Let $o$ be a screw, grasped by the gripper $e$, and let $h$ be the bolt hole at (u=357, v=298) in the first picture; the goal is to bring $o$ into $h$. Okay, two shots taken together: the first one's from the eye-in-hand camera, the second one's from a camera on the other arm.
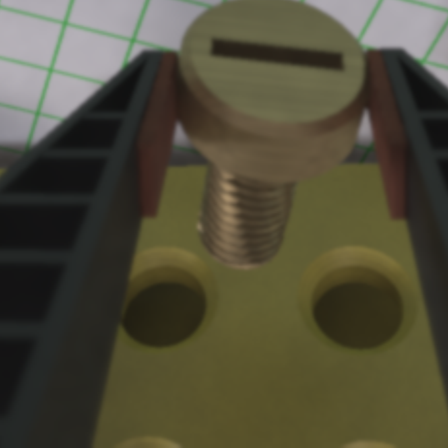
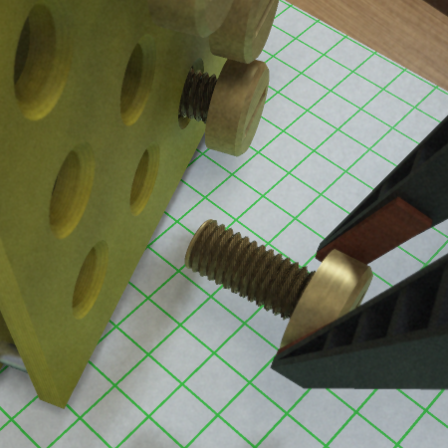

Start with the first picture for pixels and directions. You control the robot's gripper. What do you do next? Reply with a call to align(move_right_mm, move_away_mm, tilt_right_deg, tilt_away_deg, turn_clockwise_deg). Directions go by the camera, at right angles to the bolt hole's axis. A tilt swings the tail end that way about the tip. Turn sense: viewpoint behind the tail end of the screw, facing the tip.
align(15.8, 1.2, -11, 0, 0)
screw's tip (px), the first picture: (239,233)
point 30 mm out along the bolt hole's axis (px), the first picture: (356,163)
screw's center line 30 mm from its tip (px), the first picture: (271,81)
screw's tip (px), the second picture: (198,243)
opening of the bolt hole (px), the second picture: (91,280)
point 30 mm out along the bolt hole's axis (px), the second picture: (227,326)
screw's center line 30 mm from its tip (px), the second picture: (327,310)
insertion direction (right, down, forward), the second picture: [-0.92, -0.32, 0.22]
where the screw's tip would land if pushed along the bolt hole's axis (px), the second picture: (121,218)
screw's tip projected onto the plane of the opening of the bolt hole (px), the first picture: (248,307)
